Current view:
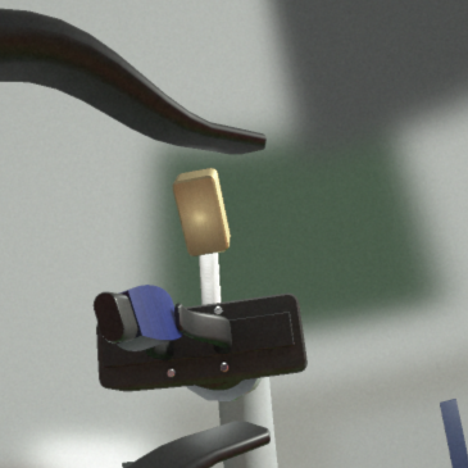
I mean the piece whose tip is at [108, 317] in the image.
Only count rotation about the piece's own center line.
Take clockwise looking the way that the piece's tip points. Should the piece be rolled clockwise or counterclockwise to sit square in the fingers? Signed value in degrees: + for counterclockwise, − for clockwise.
12

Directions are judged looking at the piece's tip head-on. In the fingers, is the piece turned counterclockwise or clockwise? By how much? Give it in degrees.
counterclockwise, 12°
